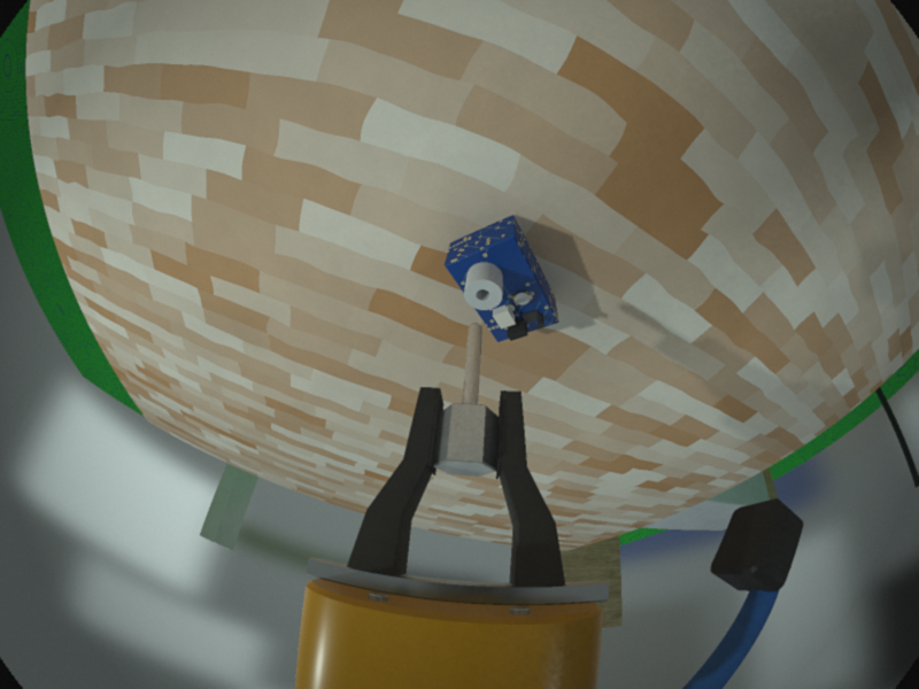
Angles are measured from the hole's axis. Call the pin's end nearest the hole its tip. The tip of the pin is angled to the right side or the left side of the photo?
It is angled to the left side.
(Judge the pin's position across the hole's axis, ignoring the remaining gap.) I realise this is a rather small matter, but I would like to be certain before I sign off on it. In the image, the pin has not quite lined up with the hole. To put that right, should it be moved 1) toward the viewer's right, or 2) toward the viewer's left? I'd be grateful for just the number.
1
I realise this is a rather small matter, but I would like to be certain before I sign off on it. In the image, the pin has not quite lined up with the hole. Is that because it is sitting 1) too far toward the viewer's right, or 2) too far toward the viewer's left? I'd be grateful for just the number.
2
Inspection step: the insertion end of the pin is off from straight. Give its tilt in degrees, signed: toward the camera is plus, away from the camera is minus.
9°
